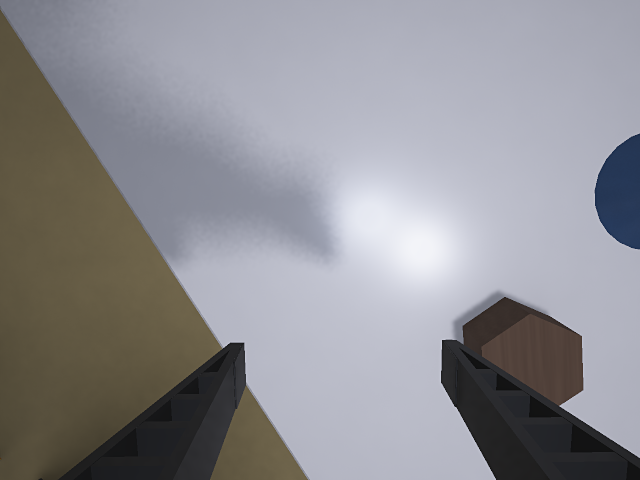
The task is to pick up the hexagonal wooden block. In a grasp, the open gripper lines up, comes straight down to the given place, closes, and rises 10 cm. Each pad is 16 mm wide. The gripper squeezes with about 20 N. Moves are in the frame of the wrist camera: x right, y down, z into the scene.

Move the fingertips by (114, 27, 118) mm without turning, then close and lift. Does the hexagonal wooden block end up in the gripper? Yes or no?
Yes

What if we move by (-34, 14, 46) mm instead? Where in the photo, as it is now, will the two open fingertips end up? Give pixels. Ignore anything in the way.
(189, 367) and (342, 365)

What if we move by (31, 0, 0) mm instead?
(329, 363) and (526, 361)

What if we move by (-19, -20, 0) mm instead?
(194, 308) and (390, 305)
